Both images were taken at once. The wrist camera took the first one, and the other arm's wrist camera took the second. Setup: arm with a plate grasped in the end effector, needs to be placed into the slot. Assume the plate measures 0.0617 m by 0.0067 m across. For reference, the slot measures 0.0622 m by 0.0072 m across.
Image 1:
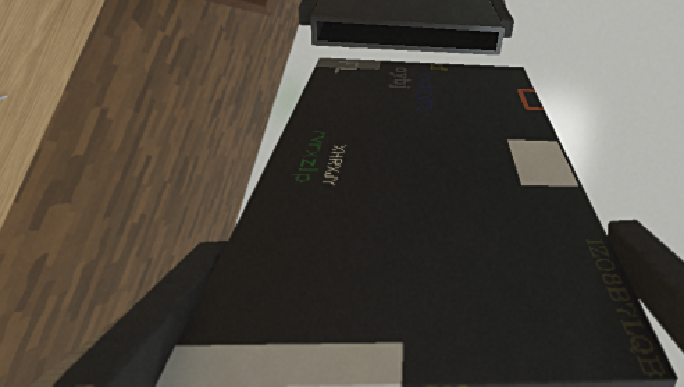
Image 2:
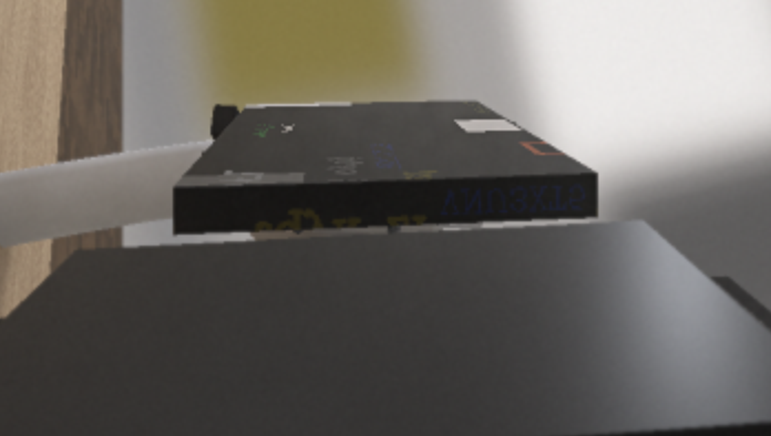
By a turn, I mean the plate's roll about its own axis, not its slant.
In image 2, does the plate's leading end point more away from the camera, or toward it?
toward

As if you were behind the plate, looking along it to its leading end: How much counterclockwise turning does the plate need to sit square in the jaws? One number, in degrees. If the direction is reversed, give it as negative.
4
